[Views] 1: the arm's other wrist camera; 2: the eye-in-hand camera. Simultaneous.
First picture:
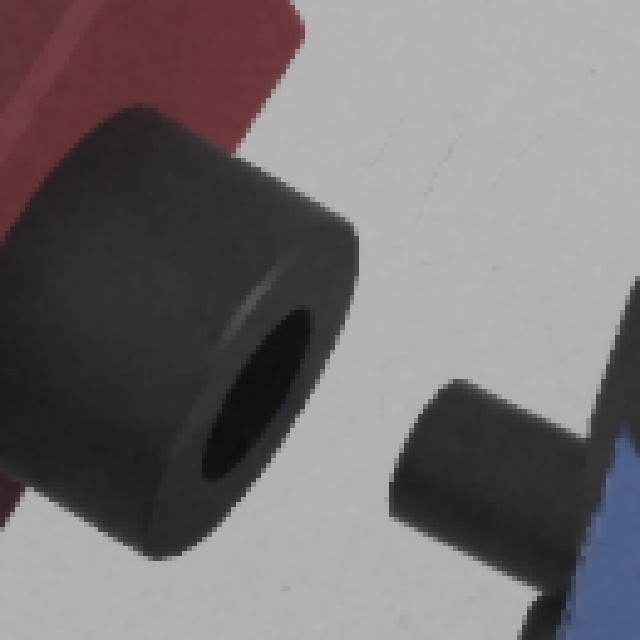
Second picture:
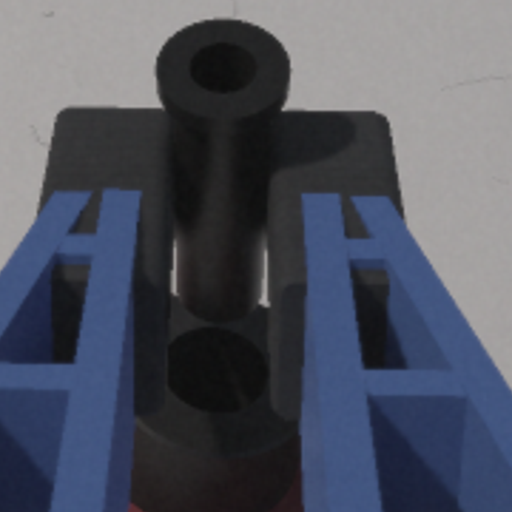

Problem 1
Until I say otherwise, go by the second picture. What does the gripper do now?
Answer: Swing the gripped part's back end 6° to the right and 5° further from the camera, pivoting on its leading end. Shift the gripped part 1.2 mm to the right and 2.8 mm nearer to the camera. Then push it straight in.
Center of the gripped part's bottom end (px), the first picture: [429, 450]
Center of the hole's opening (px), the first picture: [257, 395]
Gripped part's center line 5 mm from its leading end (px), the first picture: [511, 490]
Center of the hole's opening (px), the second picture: [215, 369]
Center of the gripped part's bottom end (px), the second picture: [219, 286]
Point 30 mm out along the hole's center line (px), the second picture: [259, 157]
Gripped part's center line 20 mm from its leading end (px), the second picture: [221, 152]
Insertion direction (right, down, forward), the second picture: [-0.12, 0.67, 0.73]
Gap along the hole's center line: 8.9 mm
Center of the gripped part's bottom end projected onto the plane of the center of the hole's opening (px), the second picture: [208, 344]
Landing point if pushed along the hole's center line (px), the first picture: [287, 366]
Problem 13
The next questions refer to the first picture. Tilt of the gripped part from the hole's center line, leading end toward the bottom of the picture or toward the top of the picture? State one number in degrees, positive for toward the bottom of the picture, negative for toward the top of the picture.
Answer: 4
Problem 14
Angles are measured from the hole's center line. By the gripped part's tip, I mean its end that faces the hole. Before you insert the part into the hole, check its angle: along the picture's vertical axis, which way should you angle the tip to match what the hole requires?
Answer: Up
